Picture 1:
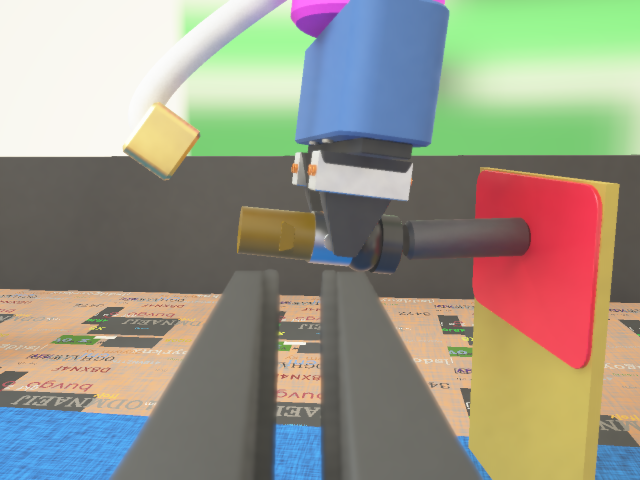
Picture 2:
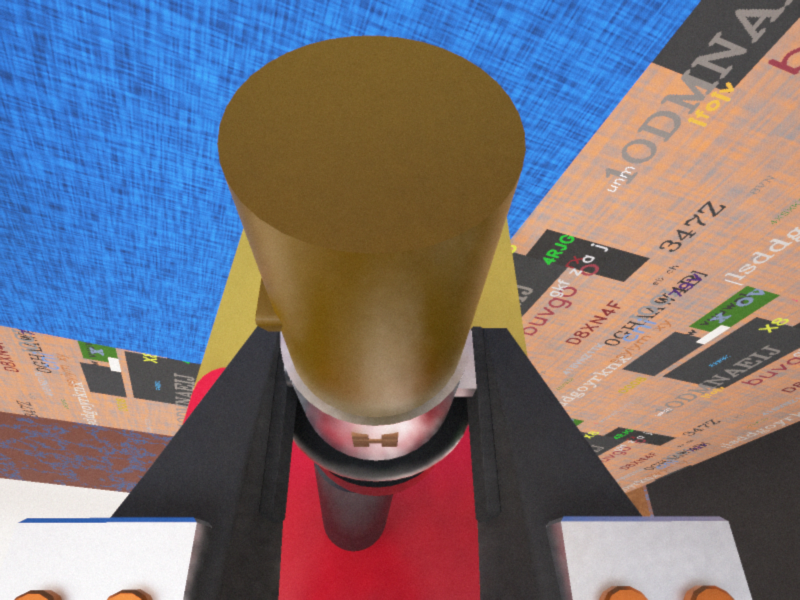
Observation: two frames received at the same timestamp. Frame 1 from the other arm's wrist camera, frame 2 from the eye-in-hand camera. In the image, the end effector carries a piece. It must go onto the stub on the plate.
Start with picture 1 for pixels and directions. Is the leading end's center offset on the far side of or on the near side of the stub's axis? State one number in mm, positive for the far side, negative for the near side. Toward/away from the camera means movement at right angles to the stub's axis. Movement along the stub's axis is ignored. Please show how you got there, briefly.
Picture 1: leading end at (393, 245), stub at (405, 240)
Picture 2: leading end at (377, 421), stub at (358, 442)
Let g be the gap along the axis, d the offset away from picture 1's camera, and s the offset downward in picture 1
s ≈ 2.2 mm
In picture 1 it looks 5.9 mm out along the axis: 0.96 g + 0.27 d = 5.9
In picture 2 it looks 3.8 mm across the axis (right is positive): 0.99 d - 0.15 s = 3.8
Solving: g = 5.0 mm, d = 4.2 mm
Answer: +4.2
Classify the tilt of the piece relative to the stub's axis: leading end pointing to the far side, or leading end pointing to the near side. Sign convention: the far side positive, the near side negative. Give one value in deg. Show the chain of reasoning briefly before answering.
If it were straight, the piece would be seen about 75° from end-on
It's seen about 71° from end-on
Its tail end leans 75 - 71 = 4° to the near side, so its leading end points to the far side
Answer: +4
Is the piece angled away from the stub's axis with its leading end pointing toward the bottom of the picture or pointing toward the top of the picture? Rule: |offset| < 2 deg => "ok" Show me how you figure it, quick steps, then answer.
Leading end at (393, 245)
50 mm back along its center line: (295, 235)
If it were straight, that would be at (294, 248)
The difference has a component of 12.9 px toward the top of the picture
At about 2.05 px/mm, that's 12.9 / 2.05 = 6.3 mm
Its tail end leans asin(6.3 / 50) = 7° that way, so its leading end points toward the bottom of the picture
Answer: Down
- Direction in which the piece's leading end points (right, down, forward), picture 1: [0.98, 0.10, 0.20]
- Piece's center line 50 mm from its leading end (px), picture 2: (376, 304)
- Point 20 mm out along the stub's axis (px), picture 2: (360, 400)
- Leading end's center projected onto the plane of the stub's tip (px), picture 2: (376, 430)
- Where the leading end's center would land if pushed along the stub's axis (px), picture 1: (402, 244)
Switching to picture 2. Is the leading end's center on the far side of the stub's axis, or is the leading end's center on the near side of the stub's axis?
Far side
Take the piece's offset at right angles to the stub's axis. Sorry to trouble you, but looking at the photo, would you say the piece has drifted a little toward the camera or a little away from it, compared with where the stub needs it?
away
